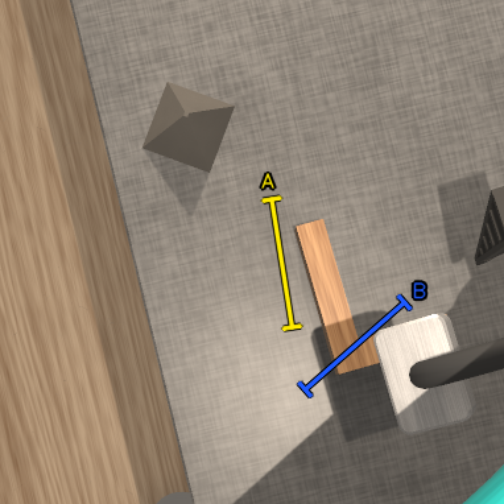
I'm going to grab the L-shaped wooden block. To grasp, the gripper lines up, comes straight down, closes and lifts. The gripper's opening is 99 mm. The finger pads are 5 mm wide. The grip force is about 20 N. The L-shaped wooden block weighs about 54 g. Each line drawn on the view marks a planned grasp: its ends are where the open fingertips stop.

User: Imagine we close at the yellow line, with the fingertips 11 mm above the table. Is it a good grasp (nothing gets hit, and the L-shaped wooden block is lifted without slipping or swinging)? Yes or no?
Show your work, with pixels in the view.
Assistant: Open fingertips: (271, 199) and (292, 327)
Way in: clear.
Between the pads: nothing. They close 11 mm to the side of it.
Answer: No
